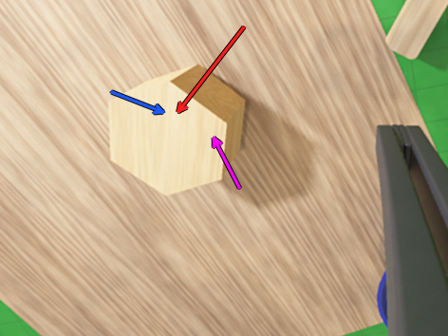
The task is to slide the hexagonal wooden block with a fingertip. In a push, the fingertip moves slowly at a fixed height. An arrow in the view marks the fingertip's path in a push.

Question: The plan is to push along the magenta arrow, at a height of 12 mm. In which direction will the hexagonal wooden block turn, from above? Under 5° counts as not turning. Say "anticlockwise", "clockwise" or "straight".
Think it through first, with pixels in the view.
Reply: The push goes from [239, 187] to [213, 138].
In the view, it goes mostly up.
The center of mass is at [182, 128]. Projected to the push's height, it's at [187, 122].
The push's line passes right of the center of mass.
Pushing up, right of the center of mass, turns it counterclockwise.
Answer: anticlockwise
